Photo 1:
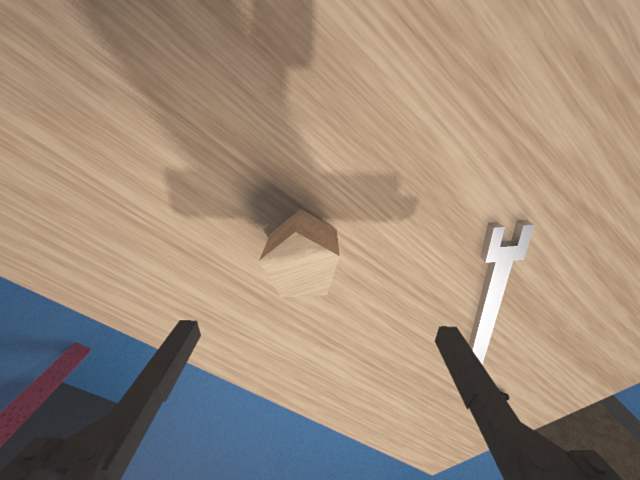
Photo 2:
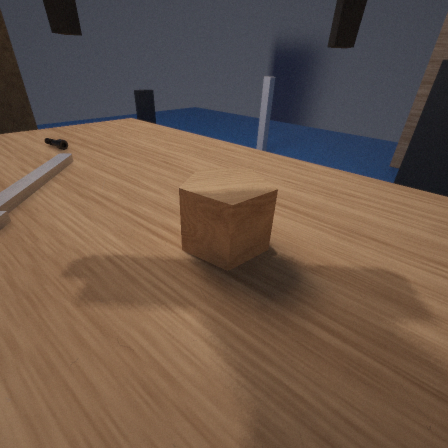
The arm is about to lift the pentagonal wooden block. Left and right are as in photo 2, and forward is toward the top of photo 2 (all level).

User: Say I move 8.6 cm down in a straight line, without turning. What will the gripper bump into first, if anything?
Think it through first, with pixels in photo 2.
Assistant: Path of the gripper's tip: [203, 40] to [203, 219]
Height above the table: 11.1 cm to 2.5 cm
Nothing is in the way.
Answer: Nothing
